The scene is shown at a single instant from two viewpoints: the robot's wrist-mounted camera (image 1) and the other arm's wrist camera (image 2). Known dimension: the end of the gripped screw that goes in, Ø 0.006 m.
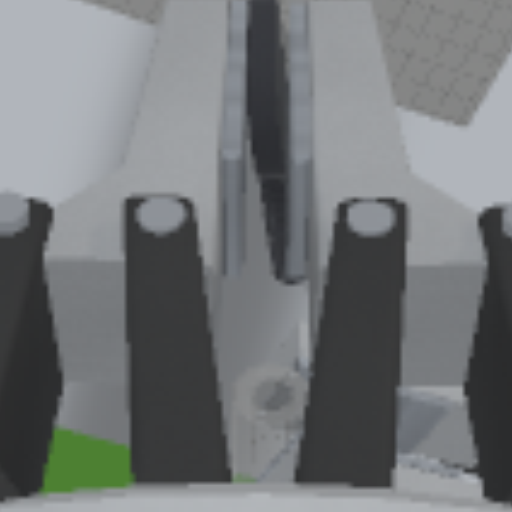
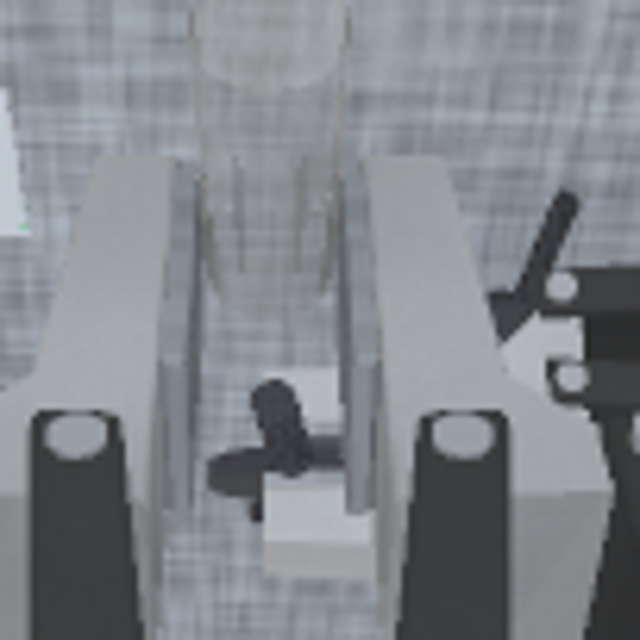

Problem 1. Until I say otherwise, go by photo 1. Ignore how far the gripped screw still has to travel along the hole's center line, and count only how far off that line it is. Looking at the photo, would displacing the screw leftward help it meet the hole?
Yes

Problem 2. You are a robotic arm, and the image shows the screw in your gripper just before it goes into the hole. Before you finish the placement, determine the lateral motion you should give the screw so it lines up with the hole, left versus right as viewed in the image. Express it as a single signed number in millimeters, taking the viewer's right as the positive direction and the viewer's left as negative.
-3 mm

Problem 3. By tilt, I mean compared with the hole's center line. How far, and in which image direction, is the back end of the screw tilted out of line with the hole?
6.1° to the left

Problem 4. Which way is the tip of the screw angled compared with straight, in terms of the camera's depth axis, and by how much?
Away from the camera, 5.5°
